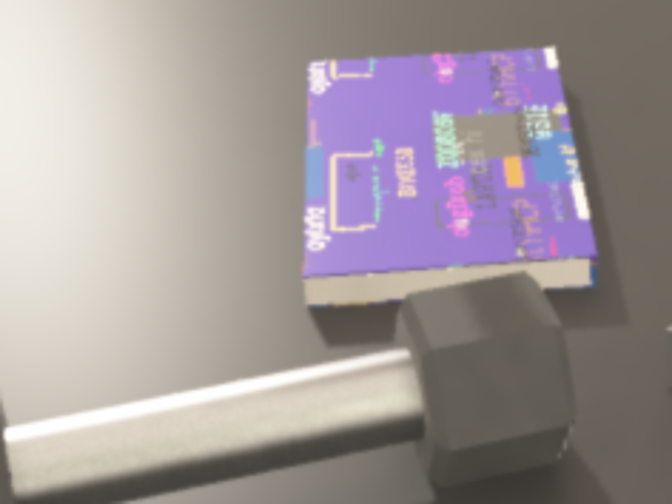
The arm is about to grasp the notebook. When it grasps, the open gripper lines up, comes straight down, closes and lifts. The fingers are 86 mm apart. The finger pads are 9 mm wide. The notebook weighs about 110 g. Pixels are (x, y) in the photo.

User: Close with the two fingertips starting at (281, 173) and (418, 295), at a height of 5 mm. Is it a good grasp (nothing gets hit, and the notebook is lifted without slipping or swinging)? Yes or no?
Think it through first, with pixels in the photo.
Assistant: Way in: clear.
The fingers overlap it by 6 mm from their tips.
They meet a corner or a slope.
That's too steep for friction to hold.
Answer: No
